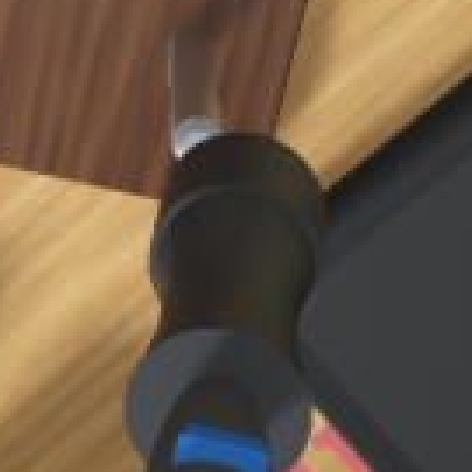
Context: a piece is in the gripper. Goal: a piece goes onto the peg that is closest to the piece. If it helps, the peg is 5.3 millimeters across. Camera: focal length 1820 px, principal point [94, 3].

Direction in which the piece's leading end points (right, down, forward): [0.12, -0.28, 0.95]
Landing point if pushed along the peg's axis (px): [233, 147]
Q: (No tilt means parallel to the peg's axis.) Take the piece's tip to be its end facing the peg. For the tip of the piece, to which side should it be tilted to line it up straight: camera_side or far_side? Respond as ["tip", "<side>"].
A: ["tip", "far_side"]
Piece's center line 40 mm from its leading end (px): [215, 430]
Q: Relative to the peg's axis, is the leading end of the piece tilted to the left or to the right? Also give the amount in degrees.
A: Right, 6°
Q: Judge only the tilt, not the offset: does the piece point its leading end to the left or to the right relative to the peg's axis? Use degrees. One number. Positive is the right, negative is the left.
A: 6
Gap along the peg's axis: 19.8 mm
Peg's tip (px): [198, 144]
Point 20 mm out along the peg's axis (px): [203, 205]
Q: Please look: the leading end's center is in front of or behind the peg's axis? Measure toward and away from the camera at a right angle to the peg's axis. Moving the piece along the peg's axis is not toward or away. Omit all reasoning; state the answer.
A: Behind
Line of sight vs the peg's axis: 16°
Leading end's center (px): [242, 207]
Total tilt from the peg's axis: 7°
